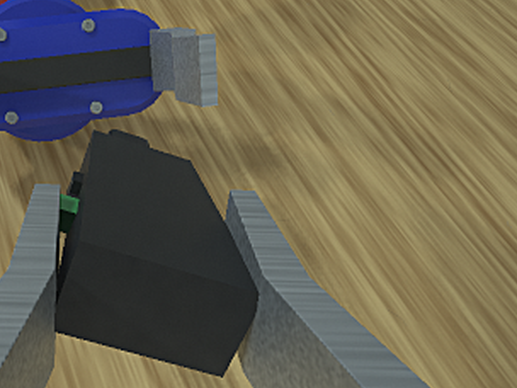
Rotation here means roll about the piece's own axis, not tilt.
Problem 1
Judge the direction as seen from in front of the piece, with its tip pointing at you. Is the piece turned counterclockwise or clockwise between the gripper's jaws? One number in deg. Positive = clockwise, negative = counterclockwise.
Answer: -16.0

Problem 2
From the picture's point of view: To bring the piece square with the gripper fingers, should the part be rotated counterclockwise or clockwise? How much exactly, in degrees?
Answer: Counterclockwise, 16.0°

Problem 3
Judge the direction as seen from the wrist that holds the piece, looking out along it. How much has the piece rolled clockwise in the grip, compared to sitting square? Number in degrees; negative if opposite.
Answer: +16.0

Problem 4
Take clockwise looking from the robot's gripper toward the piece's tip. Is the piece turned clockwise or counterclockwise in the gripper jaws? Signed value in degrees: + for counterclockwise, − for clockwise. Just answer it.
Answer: -16.0
